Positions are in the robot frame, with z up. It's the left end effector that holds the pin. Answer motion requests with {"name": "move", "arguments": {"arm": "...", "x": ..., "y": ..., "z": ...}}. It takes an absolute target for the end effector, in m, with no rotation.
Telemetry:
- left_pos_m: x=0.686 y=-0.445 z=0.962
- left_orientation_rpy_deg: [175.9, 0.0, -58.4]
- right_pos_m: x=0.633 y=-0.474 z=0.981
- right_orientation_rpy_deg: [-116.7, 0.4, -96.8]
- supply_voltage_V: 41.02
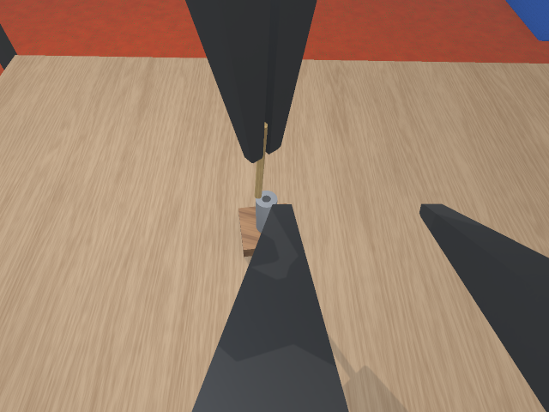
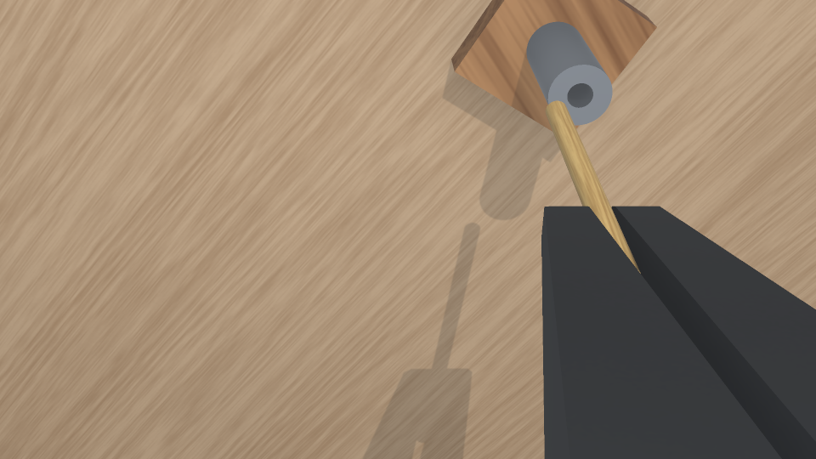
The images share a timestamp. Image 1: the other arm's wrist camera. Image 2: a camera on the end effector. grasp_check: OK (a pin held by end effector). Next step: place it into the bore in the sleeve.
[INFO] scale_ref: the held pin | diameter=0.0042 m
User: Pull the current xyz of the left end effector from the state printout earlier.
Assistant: x=0.686 y=-0.445 z=0.962
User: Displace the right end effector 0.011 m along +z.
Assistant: {"name": "move", "arguments": {"arm": "right", "x": 0.633, "y": -0.474, "z": 0.992}}
